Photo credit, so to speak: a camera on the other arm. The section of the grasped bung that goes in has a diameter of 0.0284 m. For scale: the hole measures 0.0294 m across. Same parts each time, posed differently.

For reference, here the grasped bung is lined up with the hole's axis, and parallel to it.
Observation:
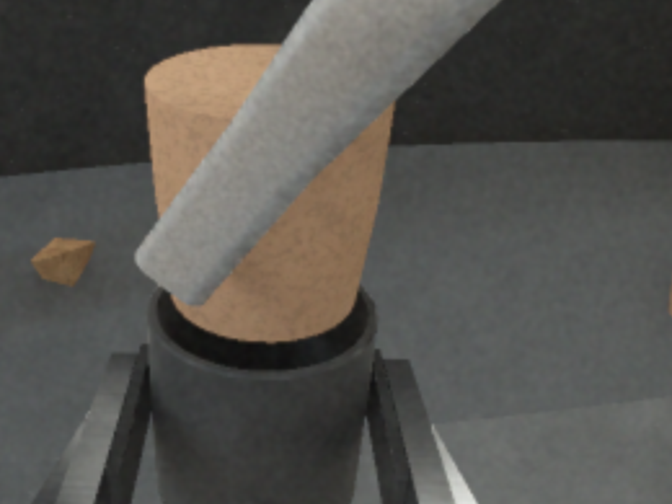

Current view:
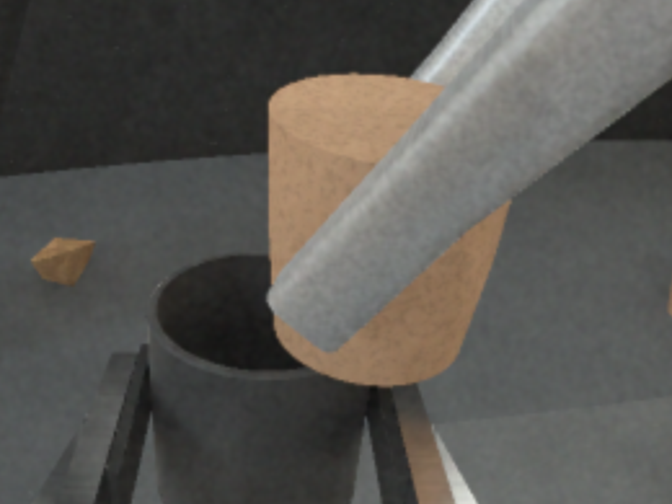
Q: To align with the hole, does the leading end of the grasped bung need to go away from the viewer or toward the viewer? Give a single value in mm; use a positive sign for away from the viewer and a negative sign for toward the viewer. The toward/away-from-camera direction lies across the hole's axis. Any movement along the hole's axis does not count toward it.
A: 4

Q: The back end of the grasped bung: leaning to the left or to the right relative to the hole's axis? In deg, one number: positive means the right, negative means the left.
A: 2
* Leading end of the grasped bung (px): [367, 326]
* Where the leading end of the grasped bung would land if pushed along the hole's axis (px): [367, 332]
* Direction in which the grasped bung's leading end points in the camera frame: [-0.04, 0.80, 0.60]

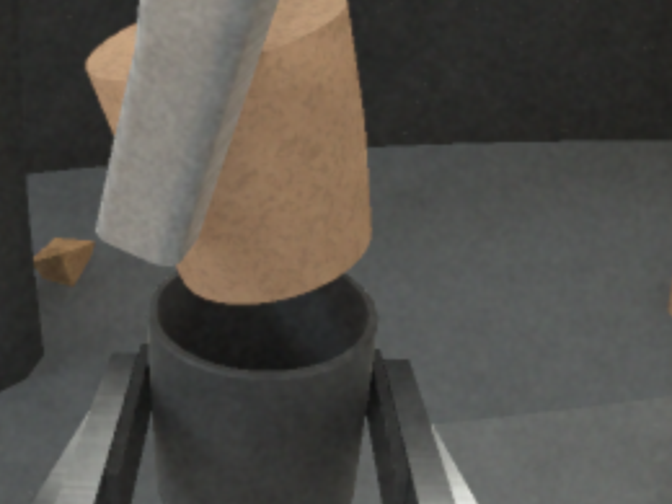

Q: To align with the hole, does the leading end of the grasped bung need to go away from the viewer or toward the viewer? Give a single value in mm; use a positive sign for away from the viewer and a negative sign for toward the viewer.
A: 3

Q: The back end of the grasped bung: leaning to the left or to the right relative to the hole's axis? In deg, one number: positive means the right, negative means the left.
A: -15
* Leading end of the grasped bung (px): [274, 245]
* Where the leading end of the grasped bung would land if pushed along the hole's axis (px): [271, 319]
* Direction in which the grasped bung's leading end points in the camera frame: [0.25, 0.77, 0.59]

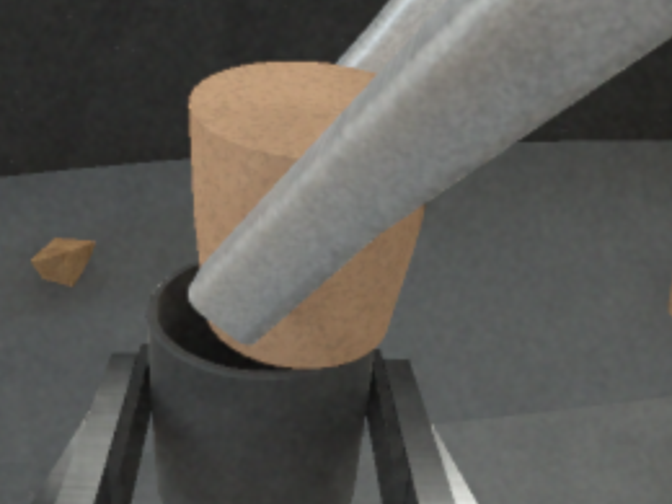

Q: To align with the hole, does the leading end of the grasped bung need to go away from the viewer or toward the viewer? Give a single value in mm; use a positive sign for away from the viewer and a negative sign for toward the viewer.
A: 1

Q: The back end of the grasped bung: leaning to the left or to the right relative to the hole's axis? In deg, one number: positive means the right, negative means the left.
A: 2
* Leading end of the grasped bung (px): [297, 308]
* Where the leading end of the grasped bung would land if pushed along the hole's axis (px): [297, 314]
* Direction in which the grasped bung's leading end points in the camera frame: [-0.04, 0.77, 0.63]

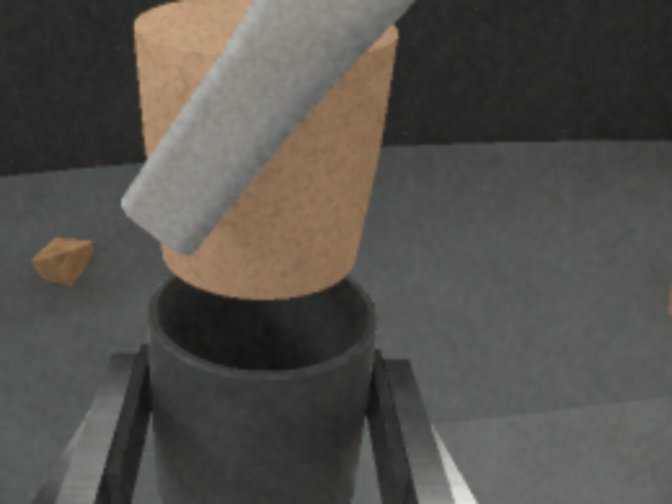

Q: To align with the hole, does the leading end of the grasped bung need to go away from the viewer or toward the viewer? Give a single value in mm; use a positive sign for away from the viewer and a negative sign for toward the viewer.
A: 2

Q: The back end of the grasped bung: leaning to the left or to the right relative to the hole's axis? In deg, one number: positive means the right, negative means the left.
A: 0
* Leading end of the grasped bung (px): [259, 247]
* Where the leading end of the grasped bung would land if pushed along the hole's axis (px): [256, 314]
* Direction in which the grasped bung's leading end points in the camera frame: [-0.02, 0.81, 0.59]

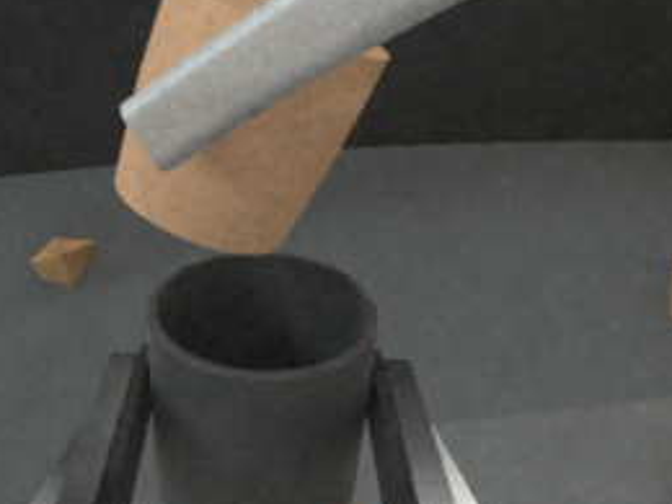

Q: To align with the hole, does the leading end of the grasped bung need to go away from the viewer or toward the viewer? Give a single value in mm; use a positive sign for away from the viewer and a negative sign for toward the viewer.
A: -9

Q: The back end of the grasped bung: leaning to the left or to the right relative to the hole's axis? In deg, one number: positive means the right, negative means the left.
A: 21
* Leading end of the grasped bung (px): [200, 206]
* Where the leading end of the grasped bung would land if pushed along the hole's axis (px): [200, 273]
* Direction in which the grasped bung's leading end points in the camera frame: [-0.37, 0.79, 0.49]

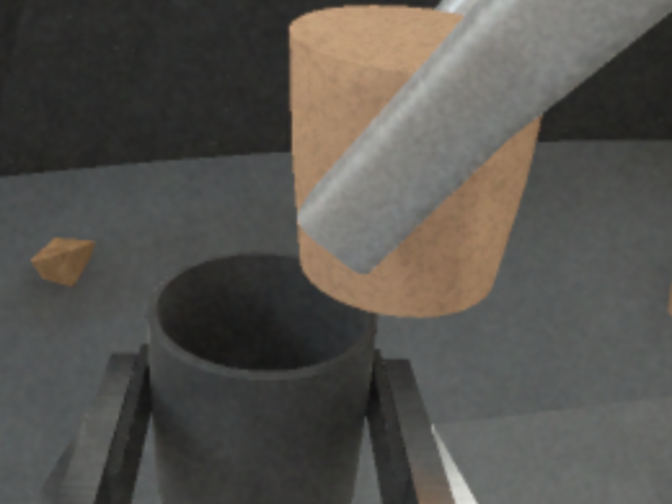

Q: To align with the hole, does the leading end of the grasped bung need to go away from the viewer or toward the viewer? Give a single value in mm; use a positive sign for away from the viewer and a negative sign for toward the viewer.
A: 3

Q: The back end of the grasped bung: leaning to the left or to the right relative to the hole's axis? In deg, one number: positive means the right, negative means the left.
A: 0
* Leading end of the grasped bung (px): [397, 263]
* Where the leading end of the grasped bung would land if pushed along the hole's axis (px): [388, 329]
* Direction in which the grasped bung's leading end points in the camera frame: [-0.01, 0.81, 0.59]

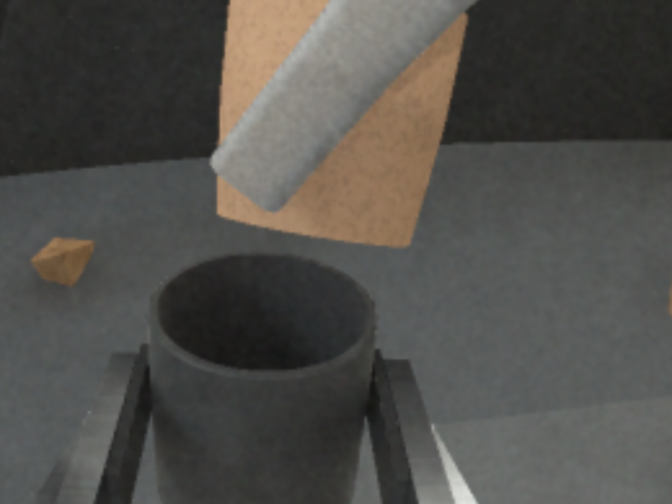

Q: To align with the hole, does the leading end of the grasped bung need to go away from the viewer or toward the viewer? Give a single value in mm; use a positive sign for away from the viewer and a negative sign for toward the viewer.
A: 1

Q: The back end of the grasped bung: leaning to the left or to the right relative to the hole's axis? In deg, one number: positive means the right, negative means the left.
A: 6
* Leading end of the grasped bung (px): [313, 227]
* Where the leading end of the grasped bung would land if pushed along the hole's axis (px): [306, 315]
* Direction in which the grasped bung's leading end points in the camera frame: [-0.15, 0.96, 0.24]
